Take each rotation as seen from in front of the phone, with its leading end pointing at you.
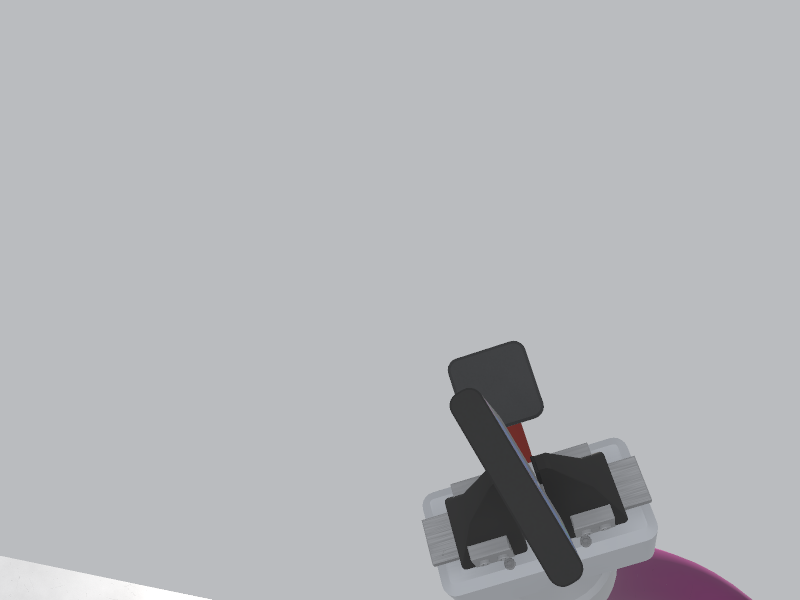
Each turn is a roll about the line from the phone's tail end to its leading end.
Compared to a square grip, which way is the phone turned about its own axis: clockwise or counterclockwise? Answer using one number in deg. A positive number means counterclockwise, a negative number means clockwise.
13
